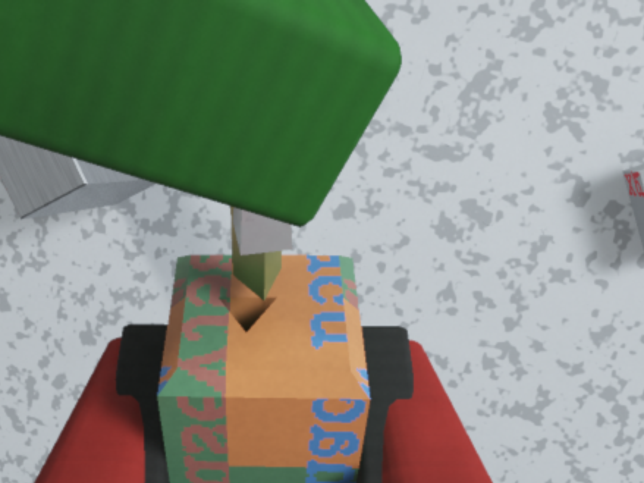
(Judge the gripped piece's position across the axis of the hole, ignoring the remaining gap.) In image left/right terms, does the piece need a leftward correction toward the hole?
Yes

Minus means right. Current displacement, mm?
-1.1 mm

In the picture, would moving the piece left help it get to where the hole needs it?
Yes

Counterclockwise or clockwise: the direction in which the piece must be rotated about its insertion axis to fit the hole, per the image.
clockwise

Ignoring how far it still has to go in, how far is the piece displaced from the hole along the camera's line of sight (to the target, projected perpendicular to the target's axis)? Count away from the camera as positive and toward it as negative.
+0.9 mm

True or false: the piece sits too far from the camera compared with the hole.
True

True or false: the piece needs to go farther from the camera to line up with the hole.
False
